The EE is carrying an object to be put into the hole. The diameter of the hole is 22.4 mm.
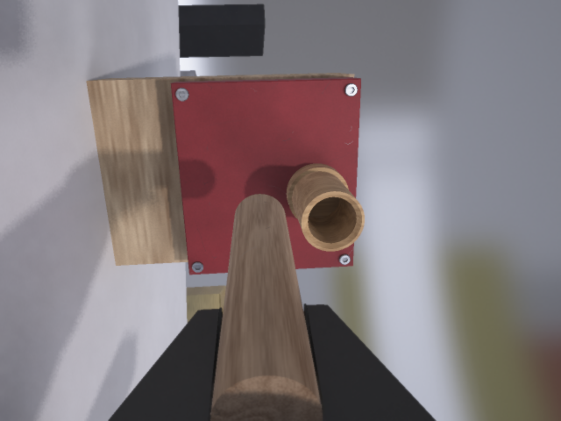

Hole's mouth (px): (333, 222)
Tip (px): (260, 218)
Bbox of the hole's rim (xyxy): [308, 198, 357, 244]
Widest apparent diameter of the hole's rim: 50 px
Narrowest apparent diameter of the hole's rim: 45 px
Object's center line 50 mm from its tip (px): (262, 281)
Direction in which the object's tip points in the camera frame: [-0.04, -0.35, 0.94]
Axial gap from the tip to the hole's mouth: 11.5 mm
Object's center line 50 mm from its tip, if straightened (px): (267, 276)
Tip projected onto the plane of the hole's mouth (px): (258, 208)
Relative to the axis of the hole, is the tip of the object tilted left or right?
Right
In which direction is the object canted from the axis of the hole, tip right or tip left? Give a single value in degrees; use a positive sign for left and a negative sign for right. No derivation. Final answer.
-2
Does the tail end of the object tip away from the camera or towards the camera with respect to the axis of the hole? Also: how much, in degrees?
Away, 1 degree
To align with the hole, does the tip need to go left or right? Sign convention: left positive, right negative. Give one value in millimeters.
-28.9
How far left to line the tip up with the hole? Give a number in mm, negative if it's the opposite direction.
-28.9
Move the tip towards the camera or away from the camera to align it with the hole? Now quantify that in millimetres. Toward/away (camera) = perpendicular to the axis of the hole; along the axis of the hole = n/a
Away, 17.9 mm
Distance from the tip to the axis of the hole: 34.0 mm
